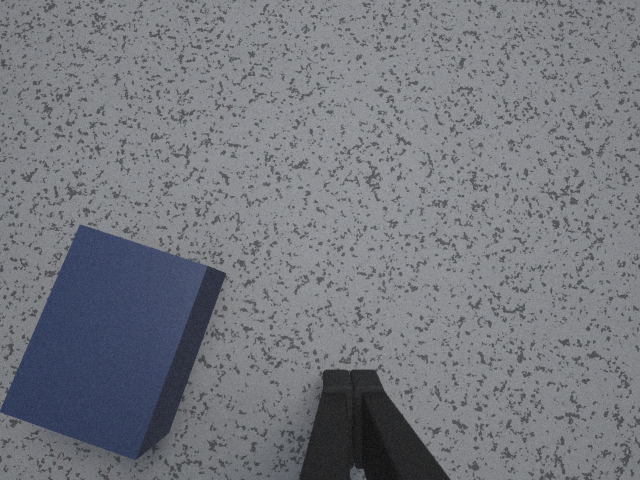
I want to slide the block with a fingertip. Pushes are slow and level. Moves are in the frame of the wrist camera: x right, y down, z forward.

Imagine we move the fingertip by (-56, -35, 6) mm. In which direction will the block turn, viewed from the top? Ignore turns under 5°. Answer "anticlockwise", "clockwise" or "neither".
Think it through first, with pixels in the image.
The push goes from (349, 405) to (184, 297).
In the image, it goes mostly left.
The center of mass is at (126, 334). Projected to the push's height, it's at (134, 333).
The push's line passes above the center of mass.
Pushing left, above the center of mass, turns it counterclockwise.
Answer: anticlockwise
